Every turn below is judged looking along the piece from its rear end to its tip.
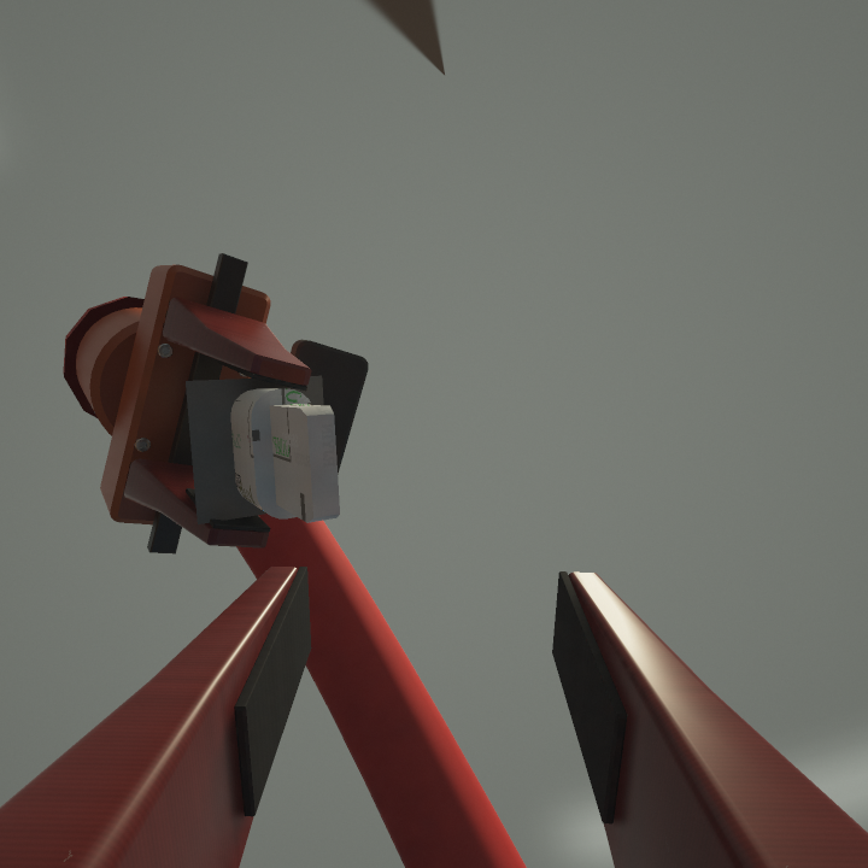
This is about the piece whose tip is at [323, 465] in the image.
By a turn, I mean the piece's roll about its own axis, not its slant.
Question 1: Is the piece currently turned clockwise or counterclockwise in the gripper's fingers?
Clockwise

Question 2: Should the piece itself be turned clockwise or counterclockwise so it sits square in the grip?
Counterclockwise
